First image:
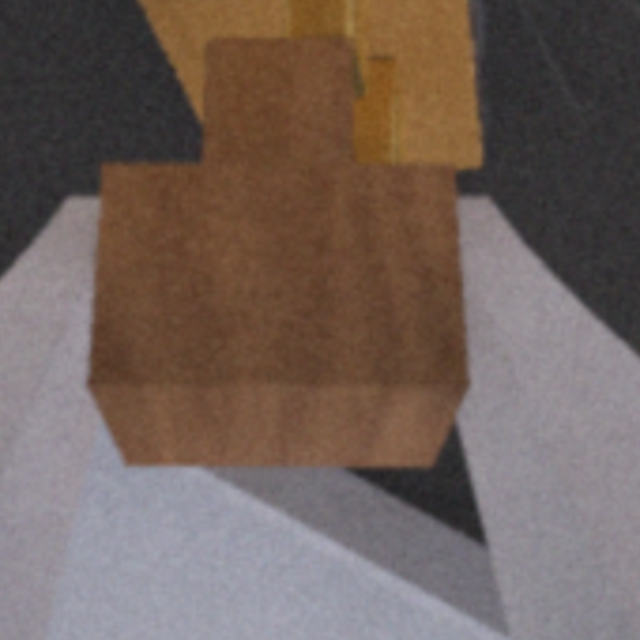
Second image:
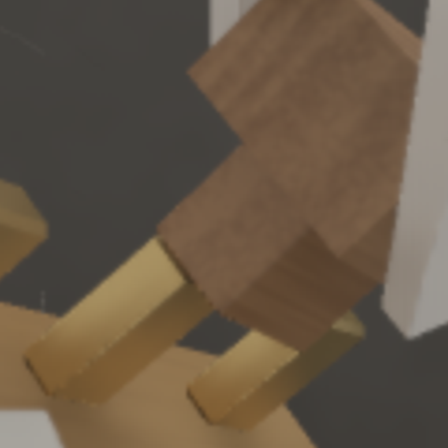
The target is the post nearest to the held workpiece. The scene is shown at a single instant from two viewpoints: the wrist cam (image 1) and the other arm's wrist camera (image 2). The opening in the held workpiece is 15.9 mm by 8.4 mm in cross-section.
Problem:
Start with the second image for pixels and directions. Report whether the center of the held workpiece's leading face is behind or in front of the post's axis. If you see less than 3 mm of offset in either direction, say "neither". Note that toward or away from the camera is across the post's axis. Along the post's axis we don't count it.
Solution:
neither
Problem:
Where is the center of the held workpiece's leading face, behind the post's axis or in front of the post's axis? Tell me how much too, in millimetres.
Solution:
in front, 1.2 mm
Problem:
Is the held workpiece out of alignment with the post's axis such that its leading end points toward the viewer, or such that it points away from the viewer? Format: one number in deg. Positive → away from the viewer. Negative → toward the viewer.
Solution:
-1.2
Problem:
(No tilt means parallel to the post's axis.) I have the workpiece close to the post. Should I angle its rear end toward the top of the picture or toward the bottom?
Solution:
Bottom
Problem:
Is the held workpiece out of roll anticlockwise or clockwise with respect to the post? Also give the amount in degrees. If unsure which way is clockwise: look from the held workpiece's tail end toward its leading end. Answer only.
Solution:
clockwise, 9.5°
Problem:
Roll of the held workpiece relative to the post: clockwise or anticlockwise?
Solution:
clockwise
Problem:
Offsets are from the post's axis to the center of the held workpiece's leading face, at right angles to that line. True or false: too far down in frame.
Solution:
True
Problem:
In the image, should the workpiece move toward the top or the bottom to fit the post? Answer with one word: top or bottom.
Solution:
top
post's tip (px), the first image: (325,76)
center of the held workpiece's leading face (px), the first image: (278,85)
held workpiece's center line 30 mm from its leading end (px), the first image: (278,344)
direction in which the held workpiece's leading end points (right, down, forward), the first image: [0.00, -0.86, 0.50]
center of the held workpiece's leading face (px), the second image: (229,292)
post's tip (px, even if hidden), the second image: (199,261)
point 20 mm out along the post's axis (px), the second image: (314,161)
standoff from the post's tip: 0.6 mm
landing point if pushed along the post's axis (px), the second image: (226,294)
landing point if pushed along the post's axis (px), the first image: (278,80)
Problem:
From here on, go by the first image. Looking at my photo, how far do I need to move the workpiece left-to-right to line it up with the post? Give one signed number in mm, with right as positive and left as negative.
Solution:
+5.4 mm
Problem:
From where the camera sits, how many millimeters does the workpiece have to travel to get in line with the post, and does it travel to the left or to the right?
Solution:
5.4 mm, to the right
